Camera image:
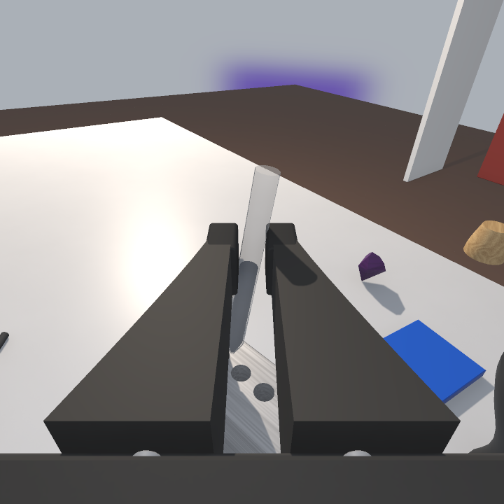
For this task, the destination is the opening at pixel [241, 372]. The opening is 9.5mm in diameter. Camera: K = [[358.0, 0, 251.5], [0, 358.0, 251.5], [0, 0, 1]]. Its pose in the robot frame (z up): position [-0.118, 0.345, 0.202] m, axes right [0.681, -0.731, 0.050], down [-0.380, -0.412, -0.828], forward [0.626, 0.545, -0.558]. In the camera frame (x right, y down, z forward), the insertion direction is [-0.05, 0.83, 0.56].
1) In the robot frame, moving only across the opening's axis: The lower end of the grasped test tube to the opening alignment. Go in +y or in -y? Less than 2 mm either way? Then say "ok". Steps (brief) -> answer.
Move right ≈ 4.5 mm, along [0.68, -0.73, 0.00]
Move away from the camera ≈ -3.9 mm, along [0.73, 0.68, 0.00]
y: 4.5 × -0.73 + -3.9 × 0.68 = -5.9 mm
Answer: -y

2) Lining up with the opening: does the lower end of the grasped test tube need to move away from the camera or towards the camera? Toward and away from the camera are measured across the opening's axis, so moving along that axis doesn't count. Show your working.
Tip at (232, 352), opening at (241, 372)
Gap along the axis ≈ 9.8 mm
Pushed straight in, it lands at (231, 365)
Its miss has a component of 6.8 px away from the camera
Scale that way ≈ 1.75 px/mm
Offset = 6.8 / 1.75 = 3.9 mm
Answer: towards

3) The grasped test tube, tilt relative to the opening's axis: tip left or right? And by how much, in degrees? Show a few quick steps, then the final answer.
Tip at (232, 352)
50 mm back along its center line: (249, 266)
If it were straight, that would be at (234, 265)
The difference has a component of 14.2 px right
At about 2.59 px/mm, that's 14.2 / 2.59 = 5.5 mm
Its rear end leans asin(5.5 / 50) = 6° that way, so its tip points left
Answer: left, 6 degrees

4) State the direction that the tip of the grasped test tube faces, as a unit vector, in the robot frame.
[-0.07, 0.08, -0.99]

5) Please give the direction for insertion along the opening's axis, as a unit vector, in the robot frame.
[0.00, 0.00, -1.00]
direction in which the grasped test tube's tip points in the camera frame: [-0.16, 0.82, 0.55]
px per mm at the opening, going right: 2.1
